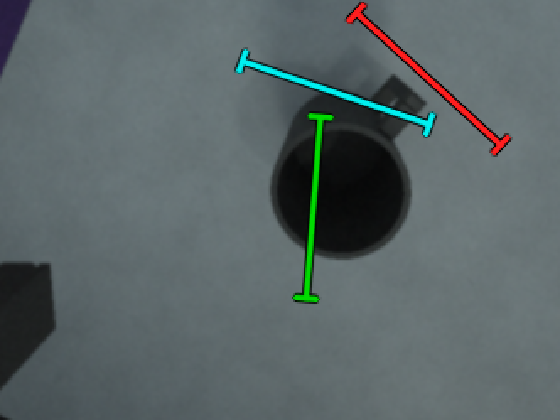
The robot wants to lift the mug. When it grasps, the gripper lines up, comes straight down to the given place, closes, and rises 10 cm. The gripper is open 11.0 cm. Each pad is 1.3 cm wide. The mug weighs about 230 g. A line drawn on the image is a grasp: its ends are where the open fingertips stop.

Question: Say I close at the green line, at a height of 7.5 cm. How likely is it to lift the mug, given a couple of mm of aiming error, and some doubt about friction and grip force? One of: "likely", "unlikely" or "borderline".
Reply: unlikely
